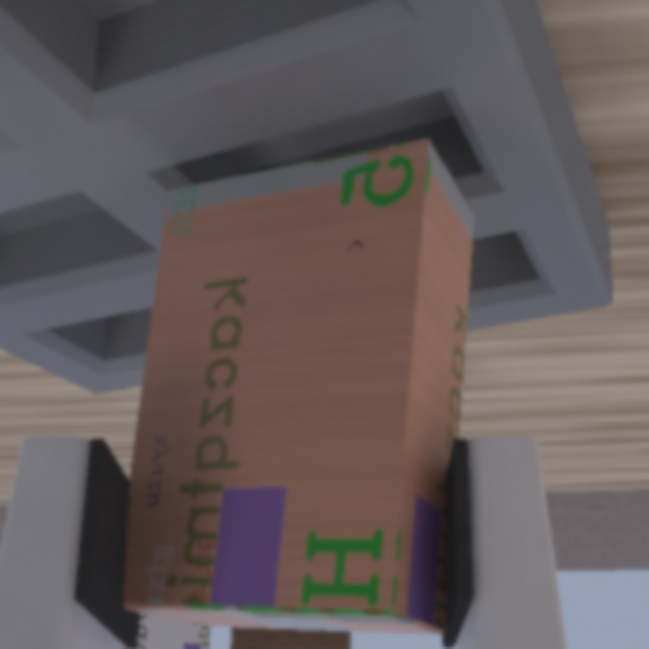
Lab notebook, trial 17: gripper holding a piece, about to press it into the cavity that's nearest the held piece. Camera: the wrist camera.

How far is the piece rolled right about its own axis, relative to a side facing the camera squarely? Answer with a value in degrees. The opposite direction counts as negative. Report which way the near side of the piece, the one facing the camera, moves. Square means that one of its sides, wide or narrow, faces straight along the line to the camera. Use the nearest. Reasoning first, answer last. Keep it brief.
Across its tip, its midline runs from [208, 220] to [449, 177]
Square to the camera, that would run from [185, 181] to [454, 218]
So it's rolled about 30° left
=> -30
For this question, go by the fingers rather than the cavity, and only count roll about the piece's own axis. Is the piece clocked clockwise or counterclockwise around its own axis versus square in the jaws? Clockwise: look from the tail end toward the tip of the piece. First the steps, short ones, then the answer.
Across its tip, its midline runs from [208, 220] to [449, 177]
Square in the fingers, that would run from [187, 189] to [456, 210]
So it's rolled about 24° counterclockwise
=> Counterclockwise
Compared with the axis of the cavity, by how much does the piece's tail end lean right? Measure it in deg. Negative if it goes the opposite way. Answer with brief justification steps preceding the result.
Tip at [321, 200]
50 mm back along its center line: [278, 619]
If it were straight, that would be at [319, 621]
The difference has a component of 41.1 px left
At about 9.21 px/mm, that's 41.1 / 9.21 = 4.5 mm
Its tail end leans asin(4.5 / 50) = 5° that way, so its tip points right
=> -5
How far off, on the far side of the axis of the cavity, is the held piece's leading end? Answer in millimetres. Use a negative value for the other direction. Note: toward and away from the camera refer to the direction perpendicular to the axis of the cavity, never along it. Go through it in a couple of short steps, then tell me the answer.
Tip at [321, 200], cavity at [328, 181]
Gap along the axis ≈ 5.1 mm
Pushed straight in, it lands at [321, 160]
Its miss has a component of 21.0 px to the near side
Scale that way ≈ 4.75 px/mm
Offset = 21.0 / 4.75 = 4.4 mm
=> -4.4
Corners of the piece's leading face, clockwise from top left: [174, 188], [427, 138], [469, 212], [238, 249]
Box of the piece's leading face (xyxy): [174, 138, 469, 249]
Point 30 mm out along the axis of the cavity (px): [327, 413]
